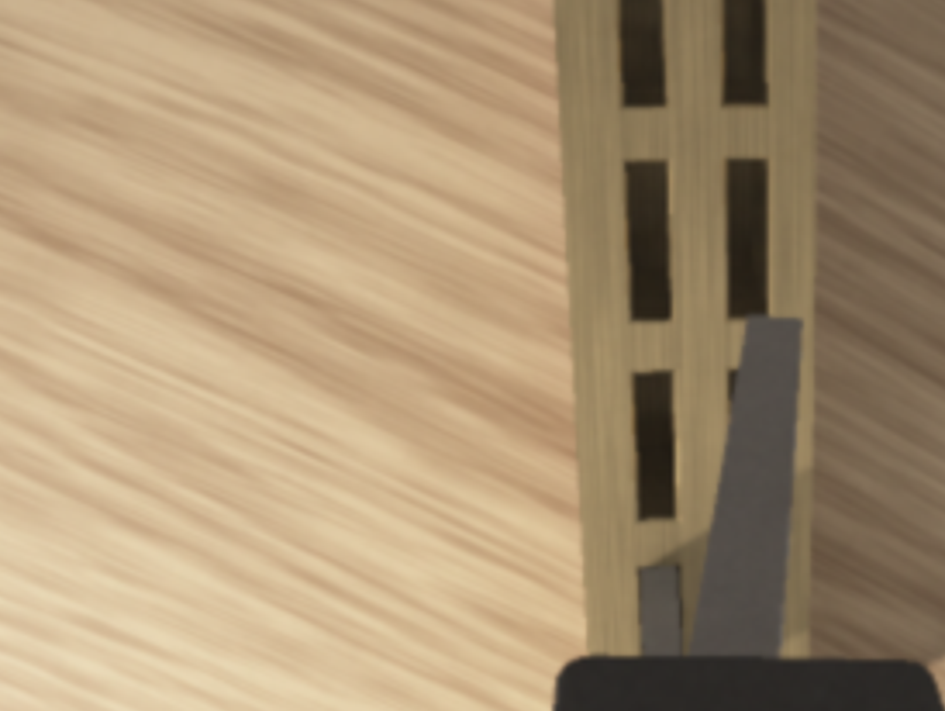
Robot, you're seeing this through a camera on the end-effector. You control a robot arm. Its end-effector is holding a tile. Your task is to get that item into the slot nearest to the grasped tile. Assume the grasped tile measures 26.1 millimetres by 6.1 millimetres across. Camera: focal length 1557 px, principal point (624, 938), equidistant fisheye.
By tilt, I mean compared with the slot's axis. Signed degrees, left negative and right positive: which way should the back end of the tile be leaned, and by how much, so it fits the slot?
+7°
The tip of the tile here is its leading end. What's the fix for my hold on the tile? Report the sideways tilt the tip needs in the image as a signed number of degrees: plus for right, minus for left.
-7°
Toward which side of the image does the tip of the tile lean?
Right
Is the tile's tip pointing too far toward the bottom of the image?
No
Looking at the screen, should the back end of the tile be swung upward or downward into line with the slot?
upward
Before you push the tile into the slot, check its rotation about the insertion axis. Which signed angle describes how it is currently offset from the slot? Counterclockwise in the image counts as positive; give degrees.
-2°
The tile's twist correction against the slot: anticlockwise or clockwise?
The twist correction is anticlockwise.
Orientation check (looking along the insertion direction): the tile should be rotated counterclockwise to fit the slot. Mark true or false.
True
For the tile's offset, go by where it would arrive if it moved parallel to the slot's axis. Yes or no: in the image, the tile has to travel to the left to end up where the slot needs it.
No
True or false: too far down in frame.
True
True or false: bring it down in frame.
False
